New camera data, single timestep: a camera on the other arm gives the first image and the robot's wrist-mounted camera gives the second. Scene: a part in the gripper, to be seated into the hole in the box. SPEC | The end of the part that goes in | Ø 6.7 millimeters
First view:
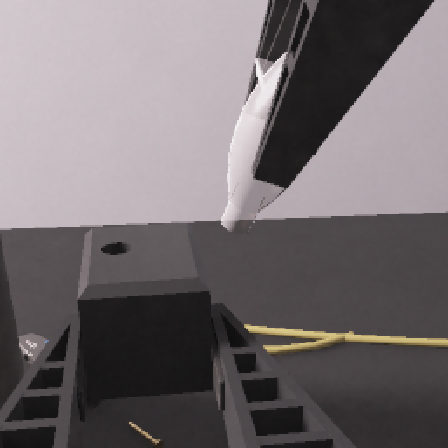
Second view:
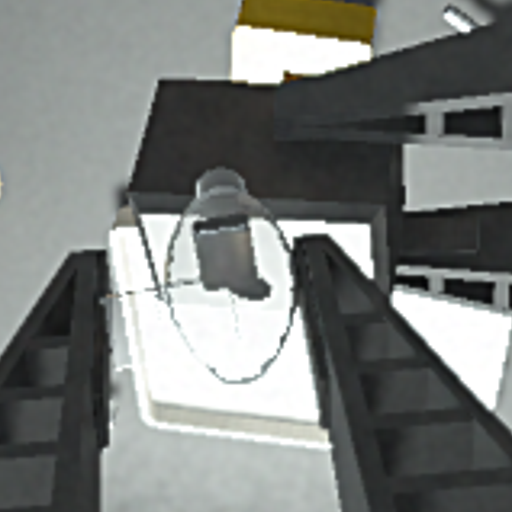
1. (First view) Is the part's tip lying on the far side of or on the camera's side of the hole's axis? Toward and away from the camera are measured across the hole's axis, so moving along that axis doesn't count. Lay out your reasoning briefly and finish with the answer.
The first view: leading end at (235, 225), hole at (116, 248)
The second view: leading end at (220, 188), hole at (249, 287)
Let g be the gap along the axis, d the offset away from the first view's camera, and s the offset to the right in the first view
s ≈ 26.7 mm
In the first view it looks 2.9 mm out along the axis: 0.93 g + 0.36 d - 0.03 s = 2.9
In the second view it looks -6.6 mm across the axis (right is positive): -0.98 d - 0.18 s = -6.6
Solving: g = 3.3 mm, d = 1.8 mm
So: far side

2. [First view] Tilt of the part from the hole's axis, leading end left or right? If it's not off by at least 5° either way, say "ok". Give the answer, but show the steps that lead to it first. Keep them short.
Leading end at (235, 225)
10 mm back along its center line: (251, 188)
If it were straight, that would be at (234, 181)
The difference has a component of 15.8 px right
At about 4.65 px/mm, that's 15.8 / 4.65 = 3.4 mm
Its rear end leans asin(3.4 / 10) = 20° that way, so its leading end points left
So: left

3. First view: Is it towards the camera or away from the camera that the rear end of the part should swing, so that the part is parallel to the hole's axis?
away
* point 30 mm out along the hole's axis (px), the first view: (103, 109)
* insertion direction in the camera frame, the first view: [0.04, 0.87, 0.49]
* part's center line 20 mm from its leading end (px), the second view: (228, 265)
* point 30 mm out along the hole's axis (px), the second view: (214, 455)
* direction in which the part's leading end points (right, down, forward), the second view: [-0.07, -0.54, 0.84]
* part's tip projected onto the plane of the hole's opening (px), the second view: (224, 170)
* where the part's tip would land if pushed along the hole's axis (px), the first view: (235, 239)

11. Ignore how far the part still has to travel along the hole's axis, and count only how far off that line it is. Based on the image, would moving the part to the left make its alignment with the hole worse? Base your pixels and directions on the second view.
Yes

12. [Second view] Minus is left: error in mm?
-7.1 mm
